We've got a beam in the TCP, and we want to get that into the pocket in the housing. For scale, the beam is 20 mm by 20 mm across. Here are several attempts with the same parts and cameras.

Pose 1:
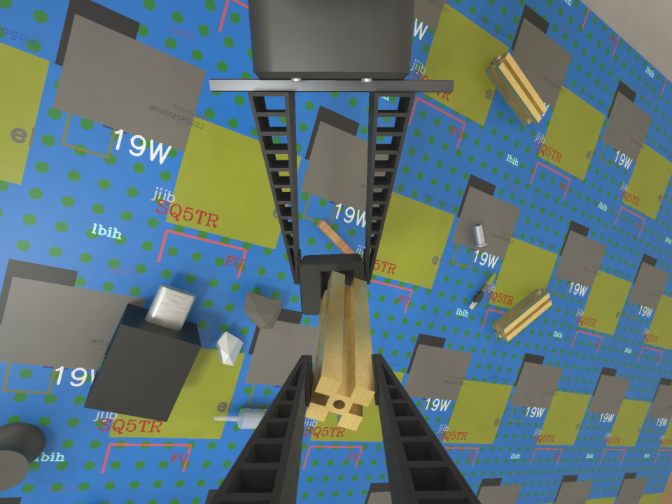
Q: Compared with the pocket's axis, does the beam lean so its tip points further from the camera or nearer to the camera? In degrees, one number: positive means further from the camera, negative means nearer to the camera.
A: -9.5

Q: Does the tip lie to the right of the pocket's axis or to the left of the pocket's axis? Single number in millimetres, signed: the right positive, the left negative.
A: 3.5

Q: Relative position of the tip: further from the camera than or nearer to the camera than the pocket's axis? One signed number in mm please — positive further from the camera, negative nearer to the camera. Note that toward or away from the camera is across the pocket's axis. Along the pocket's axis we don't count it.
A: -3.1

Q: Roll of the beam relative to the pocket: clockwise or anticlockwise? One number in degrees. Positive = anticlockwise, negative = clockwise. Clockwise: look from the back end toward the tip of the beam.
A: -20.9
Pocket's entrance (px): (337, 287)
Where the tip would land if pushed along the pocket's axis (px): (343, 282)
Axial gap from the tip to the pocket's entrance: 16.6 mm

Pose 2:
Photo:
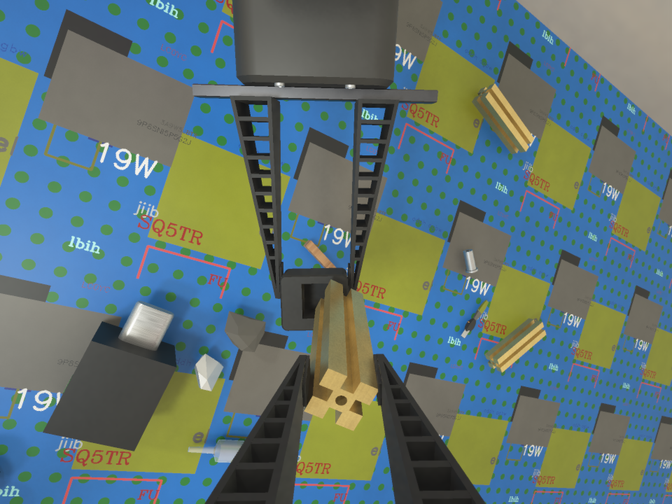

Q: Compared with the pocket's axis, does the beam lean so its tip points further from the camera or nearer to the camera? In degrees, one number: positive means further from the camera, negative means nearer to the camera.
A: -9.4

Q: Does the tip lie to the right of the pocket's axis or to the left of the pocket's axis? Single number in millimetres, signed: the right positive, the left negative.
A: 10.9

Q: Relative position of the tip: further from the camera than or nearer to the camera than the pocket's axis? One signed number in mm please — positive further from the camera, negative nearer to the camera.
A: -1.3

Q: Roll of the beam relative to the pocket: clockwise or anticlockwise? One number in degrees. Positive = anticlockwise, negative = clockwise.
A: -27.1
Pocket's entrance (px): (319, 301)
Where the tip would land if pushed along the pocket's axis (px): (338, 299)
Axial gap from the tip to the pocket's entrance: 3.7 mm
